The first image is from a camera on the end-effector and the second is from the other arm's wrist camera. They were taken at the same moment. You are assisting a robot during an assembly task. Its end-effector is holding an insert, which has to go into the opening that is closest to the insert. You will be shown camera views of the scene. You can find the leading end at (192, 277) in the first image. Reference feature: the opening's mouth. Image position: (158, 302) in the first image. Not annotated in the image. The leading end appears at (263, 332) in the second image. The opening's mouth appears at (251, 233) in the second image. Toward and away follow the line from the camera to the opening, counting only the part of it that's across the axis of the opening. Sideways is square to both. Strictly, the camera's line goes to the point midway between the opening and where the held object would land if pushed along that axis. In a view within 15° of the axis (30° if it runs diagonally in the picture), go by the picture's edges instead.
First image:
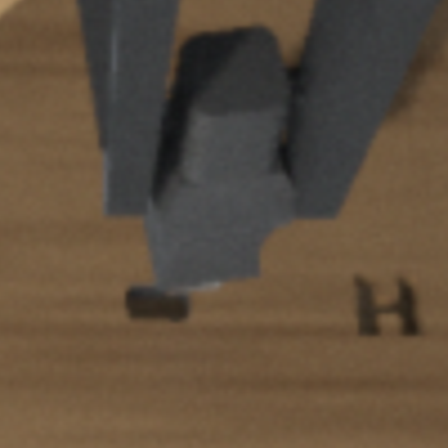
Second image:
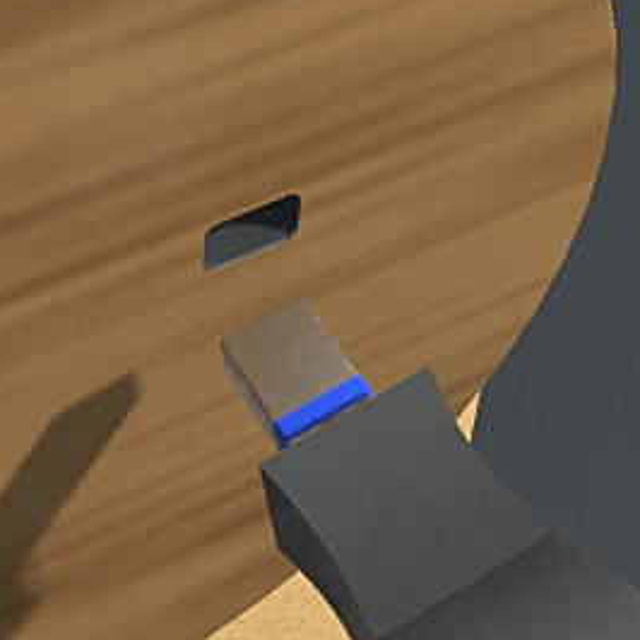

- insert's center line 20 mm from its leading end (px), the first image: (208, 202)
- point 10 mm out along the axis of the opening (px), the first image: (163, 269)
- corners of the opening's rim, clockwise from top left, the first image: (127, 285), (187, 285), (188, 320), (128, 319)
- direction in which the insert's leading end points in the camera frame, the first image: [-0.05, 0.37, 0.93]
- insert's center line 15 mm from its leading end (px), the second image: (394, 521)
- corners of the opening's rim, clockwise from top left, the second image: (205, 230), (299, 192), (295, 235), (204, 273)
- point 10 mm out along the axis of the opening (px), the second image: (331, 341)
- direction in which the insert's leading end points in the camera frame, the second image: [-0.47, -0.57, 0.67]
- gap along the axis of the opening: 7.4 mm
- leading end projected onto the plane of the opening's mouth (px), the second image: (206, 252)
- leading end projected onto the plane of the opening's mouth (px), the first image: (187, 302)
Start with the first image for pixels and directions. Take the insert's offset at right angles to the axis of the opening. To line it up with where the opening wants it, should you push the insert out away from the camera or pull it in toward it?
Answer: Pull in
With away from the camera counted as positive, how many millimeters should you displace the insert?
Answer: -0.7 mm
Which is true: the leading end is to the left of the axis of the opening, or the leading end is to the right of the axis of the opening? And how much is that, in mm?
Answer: right, 3.4 mm
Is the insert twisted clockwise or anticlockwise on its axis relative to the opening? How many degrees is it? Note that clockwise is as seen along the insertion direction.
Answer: anticlockwise, 10°
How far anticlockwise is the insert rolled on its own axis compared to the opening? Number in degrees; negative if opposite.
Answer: 10
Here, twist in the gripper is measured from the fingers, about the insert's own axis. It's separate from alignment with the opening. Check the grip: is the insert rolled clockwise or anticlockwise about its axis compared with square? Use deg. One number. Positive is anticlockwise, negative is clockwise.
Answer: 10
